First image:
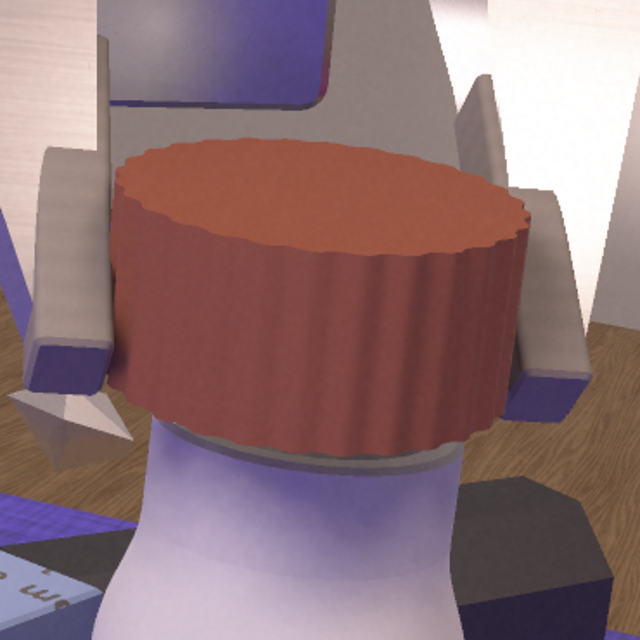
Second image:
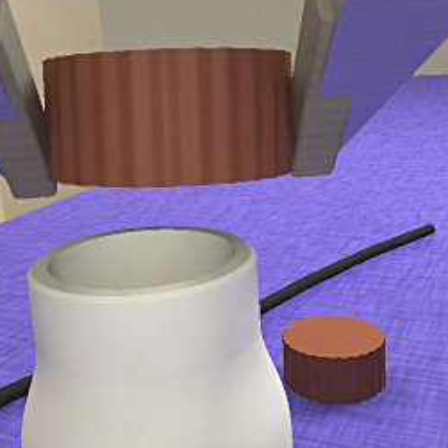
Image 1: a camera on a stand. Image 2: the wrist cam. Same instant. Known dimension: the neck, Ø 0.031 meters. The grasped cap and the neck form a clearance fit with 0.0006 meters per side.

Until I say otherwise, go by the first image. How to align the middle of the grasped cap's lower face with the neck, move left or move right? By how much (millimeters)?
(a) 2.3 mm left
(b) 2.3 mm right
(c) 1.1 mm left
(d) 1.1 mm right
d

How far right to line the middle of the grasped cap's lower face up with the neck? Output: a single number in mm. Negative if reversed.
1.1

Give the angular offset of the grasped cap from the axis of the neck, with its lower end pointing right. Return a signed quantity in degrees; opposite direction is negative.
1

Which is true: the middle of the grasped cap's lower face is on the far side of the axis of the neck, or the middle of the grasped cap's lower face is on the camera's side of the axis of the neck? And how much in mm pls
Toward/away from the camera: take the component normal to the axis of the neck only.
15.1 mm to the camera's side

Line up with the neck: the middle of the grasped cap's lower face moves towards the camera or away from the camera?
away
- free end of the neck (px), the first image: (309, 419)
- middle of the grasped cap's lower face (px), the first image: (303, 375)
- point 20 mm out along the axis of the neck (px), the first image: (334, 222)
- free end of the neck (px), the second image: (141, 255)
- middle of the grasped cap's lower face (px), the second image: (171, 172)
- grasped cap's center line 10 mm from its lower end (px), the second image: (168, 107)
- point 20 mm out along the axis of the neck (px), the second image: (128, 109)
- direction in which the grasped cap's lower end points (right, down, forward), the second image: [0.03, 0.99, 0.11]
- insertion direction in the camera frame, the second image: [0.07, 0.98, 0.20]
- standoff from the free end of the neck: 8.4 mm
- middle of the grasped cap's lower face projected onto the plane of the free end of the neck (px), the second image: (175, 225)
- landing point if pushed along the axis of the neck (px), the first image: (292, 462)
